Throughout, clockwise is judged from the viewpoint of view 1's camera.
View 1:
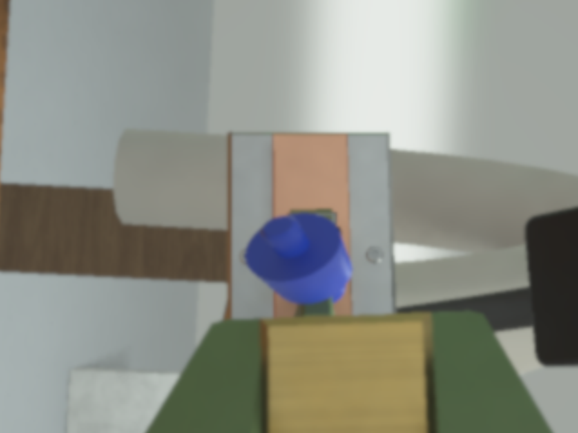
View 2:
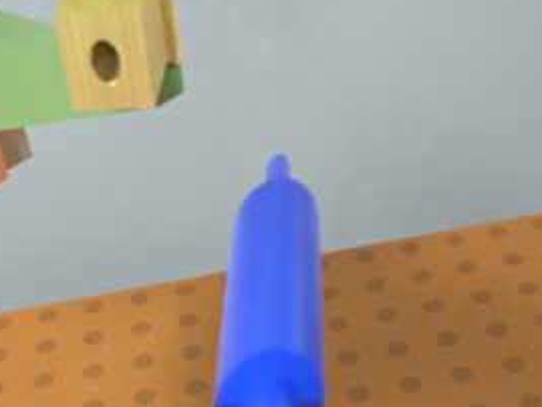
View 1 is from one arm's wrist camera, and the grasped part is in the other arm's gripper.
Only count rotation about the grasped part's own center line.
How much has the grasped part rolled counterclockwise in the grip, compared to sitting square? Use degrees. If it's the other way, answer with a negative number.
16
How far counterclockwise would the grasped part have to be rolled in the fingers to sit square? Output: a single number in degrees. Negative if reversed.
-16
